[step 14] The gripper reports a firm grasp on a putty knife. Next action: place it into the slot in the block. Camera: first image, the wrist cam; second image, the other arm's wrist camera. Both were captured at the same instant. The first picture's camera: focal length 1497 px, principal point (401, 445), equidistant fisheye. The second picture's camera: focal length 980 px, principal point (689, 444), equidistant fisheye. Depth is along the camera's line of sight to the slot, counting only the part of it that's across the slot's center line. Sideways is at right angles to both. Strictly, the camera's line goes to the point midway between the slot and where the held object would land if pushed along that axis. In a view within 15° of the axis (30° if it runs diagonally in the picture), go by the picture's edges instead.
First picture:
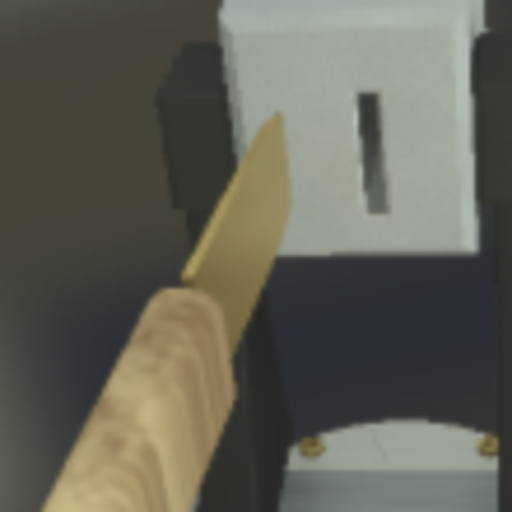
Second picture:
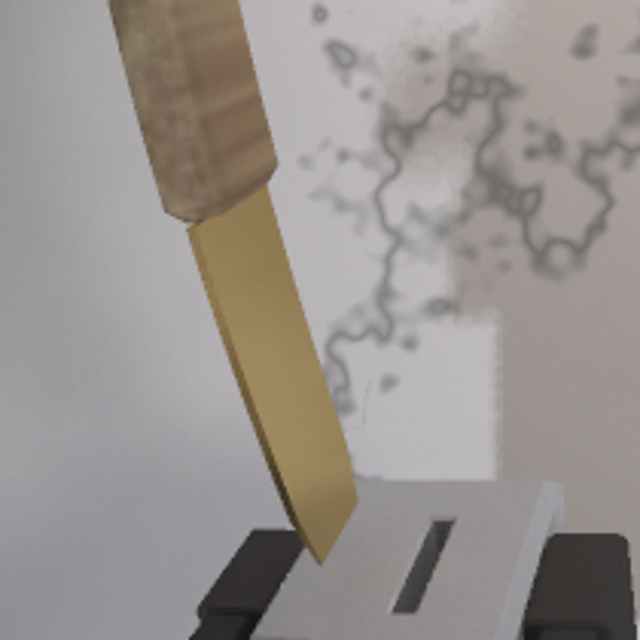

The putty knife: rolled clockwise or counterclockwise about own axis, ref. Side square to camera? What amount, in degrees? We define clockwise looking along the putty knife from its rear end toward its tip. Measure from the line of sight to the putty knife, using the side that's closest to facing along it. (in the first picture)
28 degrees counterclockwise
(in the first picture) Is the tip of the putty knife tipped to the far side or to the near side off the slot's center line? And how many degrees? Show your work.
Tip at (285, 156)
50 mm back along its center line: (185, 366)
If it were straight, that would be at (228, 367)
The difference has a component of 9.6 px to the far side
At about 6.97 px/mm, that's 9.6 / 6.97 = 1.4 mm
Its rear end leans asin(1.4 / 50) = 2° that way, so its tip points to the near side
Final answer: 2 degrees to the near side
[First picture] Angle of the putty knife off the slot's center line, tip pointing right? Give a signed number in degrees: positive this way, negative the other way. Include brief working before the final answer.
Tip at (285, 156)
50 mm back along its center line: (185, 366)
If it were straight, that would be at (228, 367)
The difference has a component of 42.2 px left
At about 8.78 px/mm, that's 42.2 / 8.78 = 4.8 mm
Its rear end leans asin(4.8 / 50) = 6° that way, so its tip points right
Final answer: 6
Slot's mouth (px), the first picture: (371, 155)
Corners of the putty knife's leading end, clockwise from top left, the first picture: (277, 111), (282, 111), (292, 200), (288, 200)
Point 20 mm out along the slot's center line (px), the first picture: (359, 228)
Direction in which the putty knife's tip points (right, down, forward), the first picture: [0.16, -0.63, 0.76]
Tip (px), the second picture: (339, 532)
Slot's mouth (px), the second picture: (423, 562)
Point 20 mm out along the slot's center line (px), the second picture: (393, 425)
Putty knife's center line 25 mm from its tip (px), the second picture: (277, 360)
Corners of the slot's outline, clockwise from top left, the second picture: (432, 518), (454, 519), (414, 611), (389, 610)
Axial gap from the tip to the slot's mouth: 3.1 mm
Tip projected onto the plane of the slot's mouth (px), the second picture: (344, 551)
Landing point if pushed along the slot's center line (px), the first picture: (288, 146)
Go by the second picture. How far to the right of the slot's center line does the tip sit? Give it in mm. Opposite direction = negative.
-9.8
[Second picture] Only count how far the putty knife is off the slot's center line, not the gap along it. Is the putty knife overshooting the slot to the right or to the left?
left
